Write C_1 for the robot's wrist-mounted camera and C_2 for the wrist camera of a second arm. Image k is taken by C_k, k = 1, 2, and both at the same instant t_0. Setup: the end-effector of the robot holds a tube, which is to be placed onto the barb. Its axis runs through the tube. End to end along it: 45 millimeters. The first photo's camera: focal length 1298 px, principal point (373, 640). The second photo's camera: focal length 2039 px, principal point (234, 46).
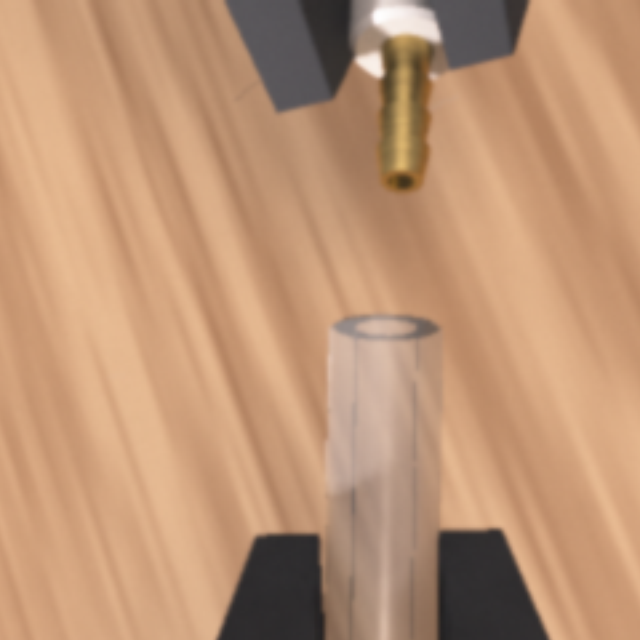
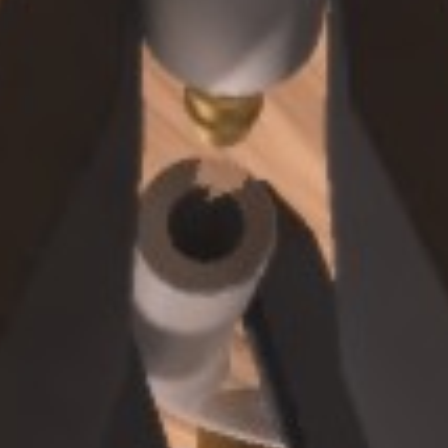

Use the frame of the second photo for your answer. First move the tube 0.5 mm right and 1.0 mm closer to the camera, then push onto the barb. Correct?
Not yet. That move goes the wrong way. Swing the tube's back end 3° right and 10° closer to the camera, pivoting on its leading end. Shift the tube 0.5 mm right and 1.0 mm farther from the camera. Then push it straight on.

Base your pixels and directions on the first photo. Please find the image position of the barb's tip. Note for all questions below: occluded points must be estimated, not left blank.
(401, 181)

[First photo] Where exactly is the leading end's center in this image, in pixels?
(386, 327)

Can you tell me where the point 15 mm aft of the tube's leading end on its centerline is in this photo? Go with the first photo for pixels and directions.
(383, 495)

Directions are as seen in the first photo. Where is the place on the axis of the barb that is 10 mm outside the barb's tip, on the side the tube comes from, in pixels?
(398, 282)

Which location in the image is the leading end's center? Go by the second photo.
(206, 224)

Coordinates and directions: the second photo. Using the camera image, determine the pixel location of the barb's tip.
(222, 119)

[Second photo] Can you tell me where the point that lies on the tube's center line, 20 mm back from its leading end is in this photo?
(187, 281)

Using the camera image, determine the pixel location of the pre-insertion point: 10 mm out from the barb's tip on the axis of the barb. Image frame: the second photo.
(216, 184)

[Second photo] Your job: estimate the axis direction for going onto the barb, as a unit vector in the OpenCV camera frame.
[0.04, -0.48, -0.88]

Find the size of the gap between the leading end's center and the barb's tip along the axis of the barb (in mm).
14.7

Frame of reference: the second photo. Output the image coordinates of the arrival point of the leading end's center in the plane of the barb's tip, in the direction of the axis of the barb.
(212, 132)

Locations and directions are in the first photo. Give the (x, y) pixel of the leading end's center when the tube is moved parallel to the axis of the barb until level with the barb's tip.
(392, 177)

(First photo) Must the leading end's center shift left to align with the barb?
no
